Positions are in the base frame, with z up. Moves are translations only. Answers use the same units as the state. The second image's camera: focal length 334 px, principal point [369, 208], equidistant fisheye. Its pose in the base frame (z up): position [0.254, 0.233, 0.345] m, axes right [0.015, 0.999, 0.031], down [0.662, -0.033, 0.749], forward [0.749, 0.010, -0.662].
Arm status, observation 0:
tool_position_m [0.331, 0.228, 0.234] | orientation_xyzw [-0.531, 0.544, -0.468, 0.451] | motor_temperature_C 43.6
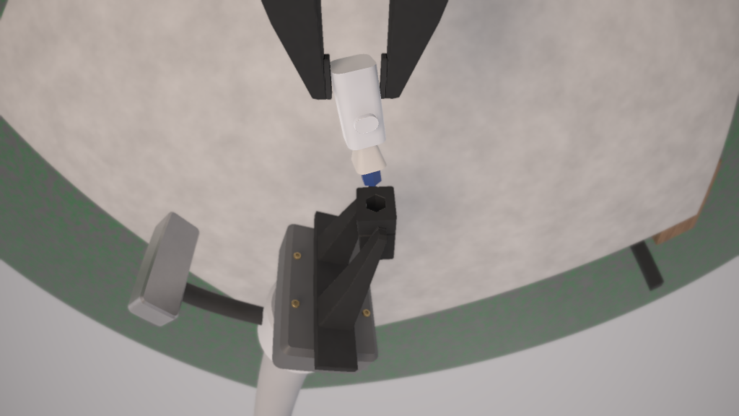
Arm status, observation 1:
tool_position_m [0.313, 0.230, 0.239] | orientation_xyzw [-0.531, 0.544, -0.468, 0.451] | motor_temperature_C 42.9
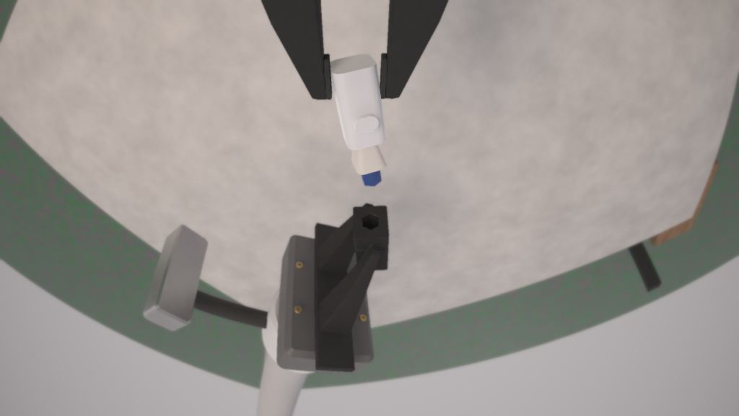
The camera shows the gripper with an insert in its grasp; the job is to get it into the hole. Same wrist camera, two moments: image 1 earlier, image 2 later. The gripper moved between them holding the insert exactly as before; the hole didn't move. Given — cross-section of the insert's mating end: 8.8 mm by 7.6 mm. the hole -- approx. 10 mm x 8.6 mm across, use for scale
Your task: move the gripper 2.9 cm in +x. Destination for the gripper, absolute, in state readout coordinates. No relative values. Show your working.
Now at [0.313, 0.230, 0.239]
Move by [0.029, 0.000, 0.000]
x: 0.313 + 0.029 = 0.342
y: 0.230 + 0.000 = 0.230
z: 0.239 + 0.000 = 0.239
Answer: [0.342, 0.230, 0.239]
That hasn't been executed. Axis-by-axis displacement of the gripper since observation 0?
[-0.018, 0.002, 0.005]
